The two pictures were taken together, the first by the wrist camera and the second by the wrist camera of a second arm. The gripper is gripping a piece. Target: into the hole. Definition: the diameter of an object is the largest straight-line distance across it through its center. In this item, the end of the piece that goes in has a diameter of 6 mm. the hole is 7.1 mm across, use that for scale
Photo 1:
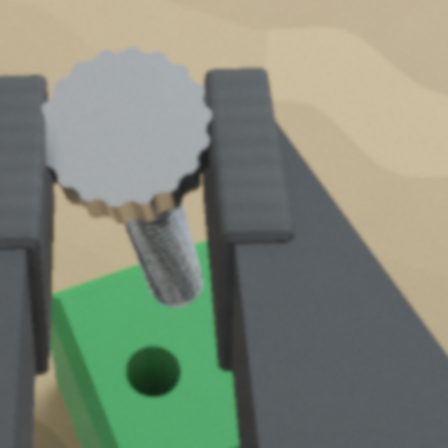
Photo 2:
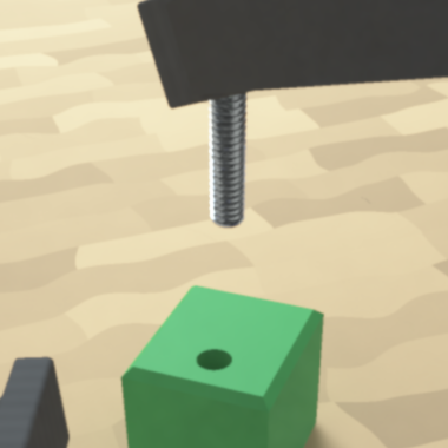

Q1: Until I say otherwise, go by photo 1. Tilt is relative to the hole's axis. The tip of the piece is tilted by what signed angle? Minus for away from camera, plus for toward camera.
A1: -7°
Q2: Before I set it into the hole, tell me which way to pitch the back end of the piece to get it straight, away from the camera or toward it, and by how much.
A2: Away from the camera by 7°
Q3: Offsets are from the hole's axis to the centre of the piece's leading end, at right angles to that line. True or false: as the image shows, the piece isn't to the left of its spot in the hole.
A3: True
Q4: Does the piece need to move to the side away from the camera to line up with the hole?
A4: Yes
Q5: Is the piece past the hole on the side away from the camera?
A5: No
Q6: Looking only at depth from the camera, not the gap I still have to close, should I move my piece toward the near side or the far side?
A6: Toward the far side.
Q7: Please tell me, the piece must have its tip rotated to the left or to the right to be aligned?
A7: To the left.
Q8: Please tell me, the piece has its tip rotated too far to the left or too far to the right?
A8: Too far to the right.
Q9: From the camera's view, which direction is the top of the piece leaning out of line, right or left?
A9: Left
